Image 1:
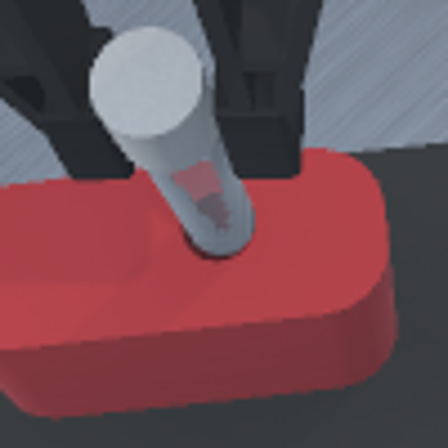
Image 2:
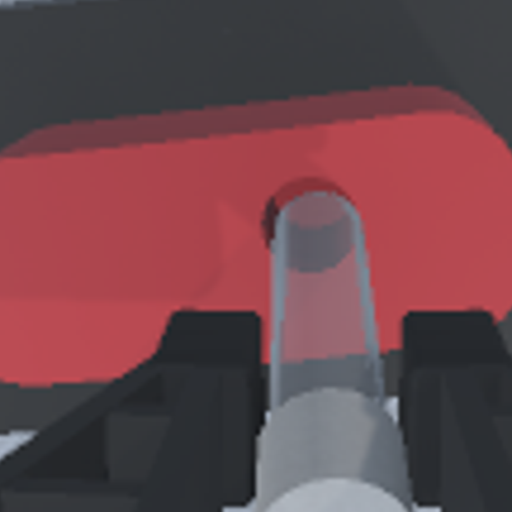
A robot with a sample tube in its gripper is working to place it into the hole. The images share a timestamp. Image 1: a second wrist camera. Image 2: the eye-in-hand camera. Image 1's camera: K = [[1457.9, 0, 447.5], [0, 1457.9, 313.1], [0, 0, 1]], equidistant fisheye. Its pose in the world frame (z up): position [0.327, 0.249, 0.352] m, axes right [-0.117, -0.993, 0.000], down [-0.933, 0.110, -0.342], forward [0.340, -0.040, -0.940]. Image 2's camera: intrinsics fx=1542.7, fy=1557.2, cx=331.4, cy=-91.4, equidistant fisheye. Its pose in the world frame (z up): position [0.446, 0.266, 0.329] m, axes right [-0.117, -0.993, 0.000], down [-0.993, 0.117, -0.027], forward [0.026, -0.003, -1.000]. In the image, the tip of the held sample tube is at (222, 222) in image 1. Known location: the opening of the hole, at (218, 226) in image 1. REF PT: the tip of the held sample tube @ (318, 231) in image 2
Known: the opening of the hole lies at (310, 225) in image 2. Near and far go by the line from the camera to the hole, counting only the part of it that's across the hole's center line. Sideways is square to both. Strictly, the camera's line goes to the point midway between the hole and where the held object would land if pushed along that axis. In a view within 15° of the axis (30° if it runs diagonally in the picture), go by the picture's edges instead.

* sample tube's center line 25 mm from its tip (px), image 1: (199, 179)
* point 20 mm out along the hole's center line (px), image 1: (197, 168)
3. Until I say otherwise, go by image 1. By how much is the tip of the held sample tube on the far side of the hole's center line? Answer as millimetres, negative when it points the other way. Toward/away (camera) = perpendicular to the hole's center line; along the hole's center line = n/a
-0.6
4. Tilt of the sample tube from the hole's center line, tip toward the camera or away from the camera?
away
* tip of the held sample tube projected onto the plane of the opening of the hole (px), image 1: (224, 228)
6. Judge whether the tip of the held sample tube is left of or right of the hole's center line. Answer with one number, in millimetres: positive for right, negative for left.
+0.8
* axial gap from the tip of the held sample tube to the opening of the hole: 2.1 mm
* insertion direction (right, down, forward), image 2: [0.00, 0.03, 1.00]
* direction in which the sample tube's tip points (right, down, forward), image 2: [-0.03, -0.16, 0.99]
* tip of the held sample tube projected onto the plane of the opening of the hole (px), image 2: (318, 227)
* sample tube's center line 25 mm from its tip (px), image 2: (323, 323)
